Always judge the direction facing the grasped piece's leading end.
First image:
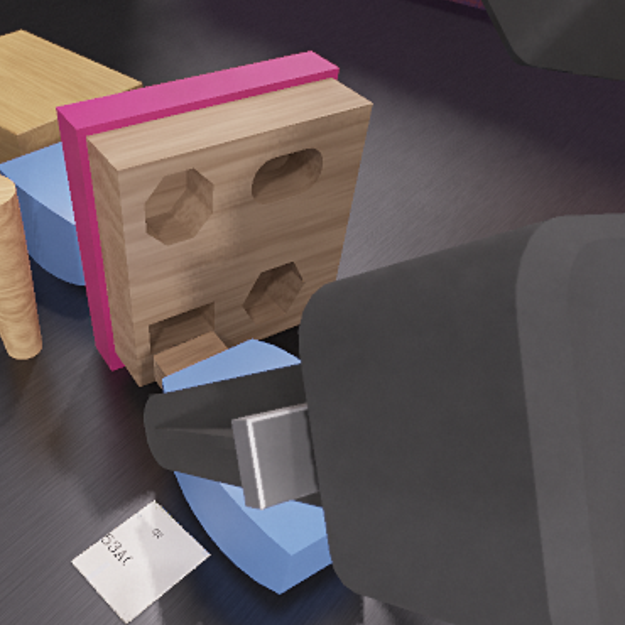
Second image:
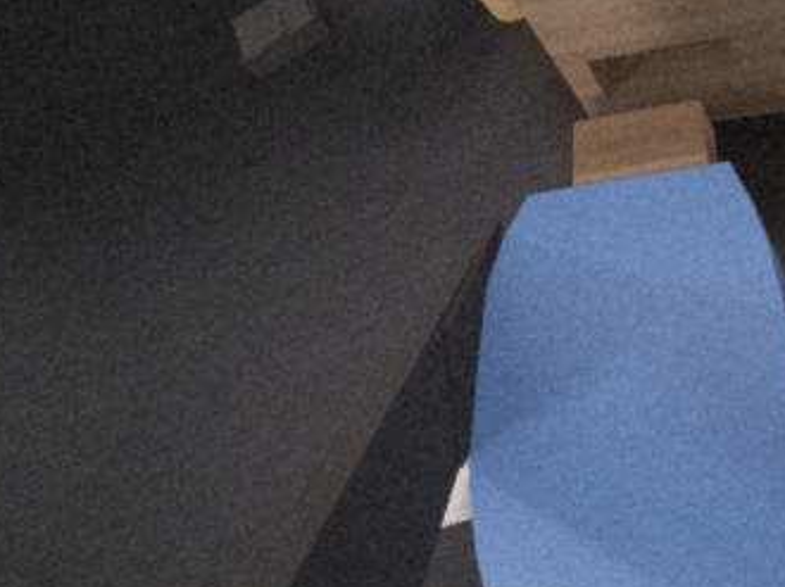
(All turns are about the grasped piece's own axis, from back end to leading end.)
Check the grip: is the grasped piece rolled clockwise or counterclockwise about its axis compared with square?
Clockwise
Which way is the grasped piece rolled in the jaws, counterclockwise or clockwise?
Clockwise
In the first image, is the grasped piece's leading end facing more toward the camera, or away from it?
Away
